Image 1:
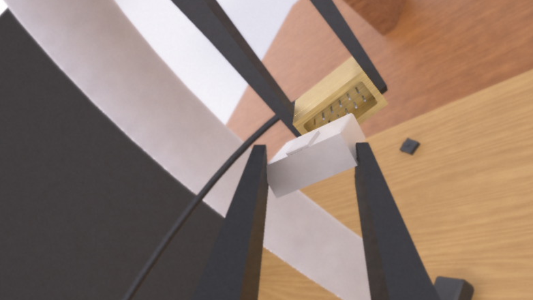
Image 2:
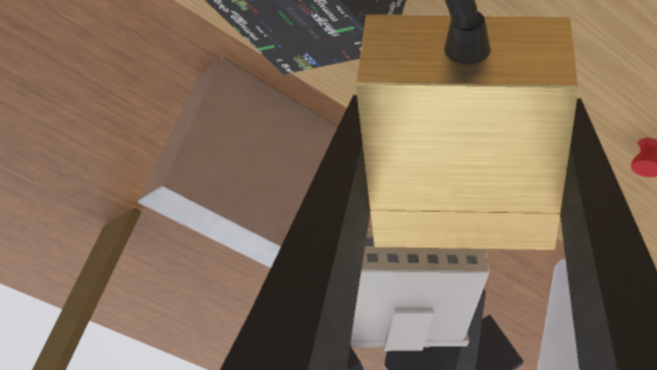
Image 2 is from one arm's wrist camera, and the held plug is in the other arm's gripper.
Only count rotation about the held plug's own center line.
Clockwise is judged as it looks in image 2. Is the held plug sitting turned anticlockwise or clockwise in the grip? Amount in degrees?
28° clockwise
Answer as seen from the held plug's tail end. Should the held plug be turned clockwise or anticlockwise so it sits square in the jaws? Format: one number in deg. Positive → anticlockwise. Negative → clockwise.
-28
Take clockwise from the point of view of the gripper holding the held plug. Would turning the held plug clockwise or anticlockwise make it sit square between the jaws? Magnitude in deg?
28° clockwise
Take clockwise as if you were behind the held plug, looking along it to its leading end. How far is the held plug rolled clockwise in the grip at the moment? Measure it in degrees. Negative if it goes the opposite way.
-28
